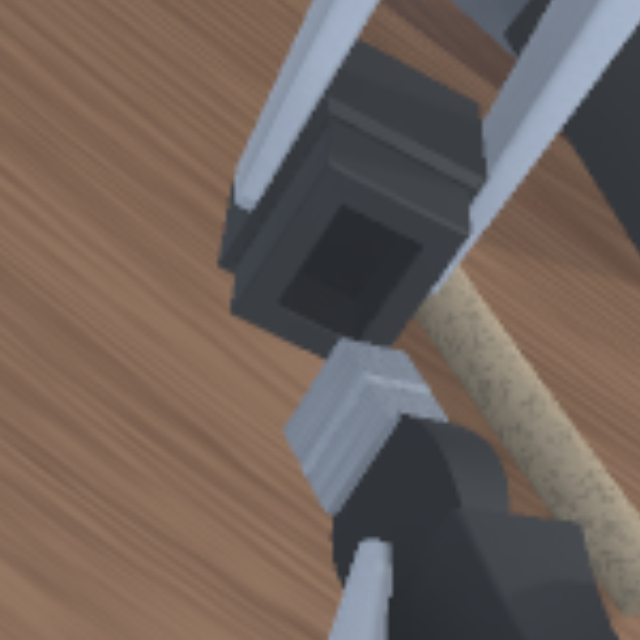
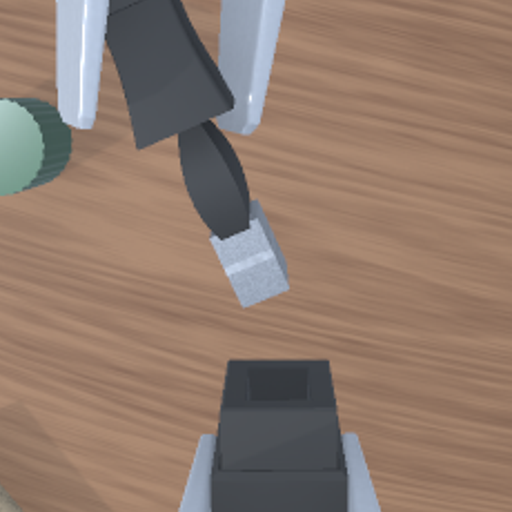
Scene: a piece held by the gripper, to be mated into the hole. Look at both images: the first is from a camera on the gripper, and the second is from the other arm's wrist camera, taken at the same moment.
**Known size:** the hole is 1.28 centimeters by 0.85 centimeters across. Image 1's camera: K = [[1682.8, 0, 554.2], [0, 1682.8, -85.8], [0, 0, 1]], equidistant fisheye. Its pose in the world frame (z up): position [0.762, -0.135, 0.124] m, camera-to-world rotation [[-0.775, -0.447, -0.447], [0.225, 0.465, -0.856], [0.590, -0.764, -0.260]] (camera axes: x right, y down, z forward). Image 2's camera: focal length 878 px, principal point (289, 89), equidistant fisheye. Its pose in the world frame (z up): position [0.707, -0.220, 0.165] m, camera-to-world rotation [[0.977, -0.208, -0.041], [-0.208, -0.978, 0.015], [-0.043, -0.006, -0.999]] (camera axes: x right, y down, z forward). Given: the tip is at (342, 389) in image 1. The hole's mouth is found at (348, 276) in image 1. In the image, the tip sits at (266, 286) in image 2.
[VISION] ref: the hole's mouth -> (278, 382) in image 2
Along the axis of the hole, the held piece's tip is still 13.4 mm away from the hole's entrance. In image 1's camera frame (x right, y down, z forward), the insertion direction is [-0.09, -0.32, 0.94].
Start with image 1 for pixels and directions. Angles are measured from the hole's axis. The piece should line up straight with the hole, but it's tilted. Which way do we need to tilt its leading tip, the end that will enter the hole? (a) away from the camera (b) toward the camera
a
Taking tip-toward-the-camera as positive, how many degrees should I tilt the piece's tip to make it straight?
-8 degrees
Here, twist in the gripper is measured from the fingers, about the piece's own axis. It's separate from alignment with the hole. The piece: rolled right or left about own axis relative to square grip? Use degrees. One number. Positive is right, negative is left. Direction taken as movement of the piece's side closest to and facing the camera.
34
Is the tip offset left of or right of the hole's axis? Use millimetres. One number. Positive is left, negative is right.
0.2
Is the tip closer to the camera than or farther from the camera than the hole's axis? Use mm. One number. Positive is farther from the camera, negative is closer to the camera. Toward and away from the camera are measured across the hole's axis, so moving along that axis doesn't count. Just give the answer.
3.8
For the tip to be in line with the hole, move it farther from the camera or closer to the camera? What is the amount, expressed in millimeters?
3.8 mm closer
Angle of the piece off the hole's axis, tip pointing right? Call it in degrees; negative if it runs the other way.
-22
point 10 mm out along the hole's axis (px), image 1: (346, 333)
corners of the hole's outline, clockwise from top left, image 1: (342, 206), (421, 246), (354, 343), (277, 305)
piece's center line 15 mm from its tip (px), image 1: (408, 503)
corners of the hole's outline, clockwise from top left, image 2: (249, 366), (307, 366), (310, 399), (246, 399)
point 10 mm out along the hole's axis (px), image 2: (277, 316)
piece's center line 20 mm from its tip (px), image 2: (207, 159)
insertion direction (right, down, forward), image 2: [0.00, 1.00, 0.04]
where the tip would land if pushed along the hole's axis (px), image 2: (267, 373)
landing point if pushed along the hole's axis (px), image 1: (345, 309)
